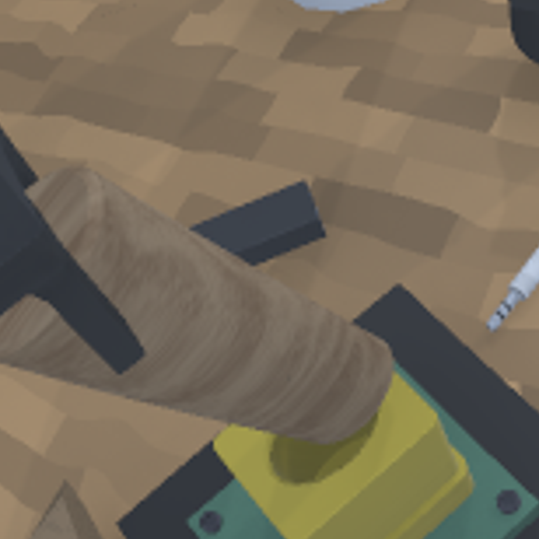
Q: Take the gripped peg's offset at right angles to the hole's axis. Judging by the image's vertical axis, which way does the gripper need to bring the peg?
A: Down
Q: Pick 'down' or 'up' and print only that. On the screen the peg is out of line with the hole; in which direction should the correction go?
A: down
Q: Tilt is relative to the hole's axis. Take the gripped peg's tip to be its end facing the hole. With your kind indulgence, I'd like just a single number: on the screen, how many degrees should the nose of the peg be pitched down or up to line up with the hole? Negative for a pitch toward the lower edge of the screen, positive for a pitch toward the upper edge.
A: -16°
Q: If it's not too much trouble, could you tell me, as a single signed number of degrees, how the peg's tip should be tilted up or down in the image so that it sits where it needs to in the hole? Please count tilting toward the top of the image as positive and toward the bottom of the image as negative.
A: -16°
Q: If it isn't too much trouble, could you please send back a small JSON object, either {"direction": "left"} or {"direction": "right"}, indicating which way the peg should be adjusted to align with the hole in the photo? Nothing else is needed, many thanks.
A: {"direction": "left"}
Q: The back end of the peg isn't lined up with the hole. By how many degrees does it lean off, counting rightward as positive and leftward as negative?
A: -8°
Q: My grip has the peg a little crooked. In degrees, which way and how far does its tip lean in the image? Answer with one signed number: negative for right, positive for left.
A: -8°
